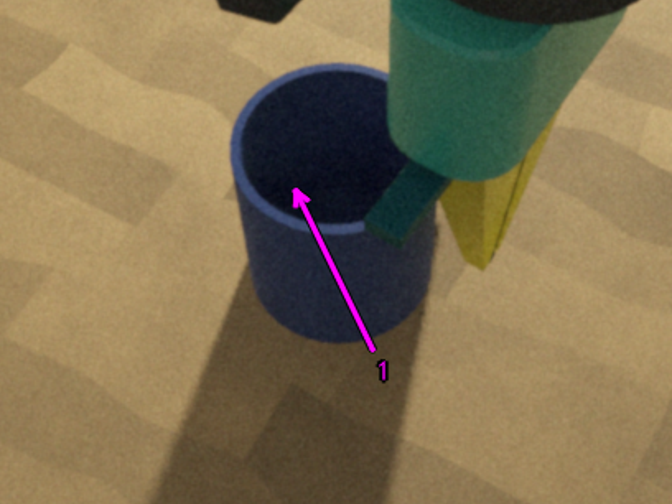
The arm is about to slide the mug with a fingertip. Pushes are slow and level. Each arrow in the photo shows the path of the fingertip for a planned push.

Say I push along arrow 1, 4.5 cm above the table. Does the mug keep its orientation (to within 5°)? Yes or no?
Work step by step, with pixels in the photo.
The push goes from (372, 349) to (295, 191).
In the photo, it goes mostly up.
The center of mass is at (350, 205). Projected to the push's height, it's at (349, 187).
The push's line passes left of the center of mass.
Pushing up, left of the center of mass, turns it clockwise.
Answer: No
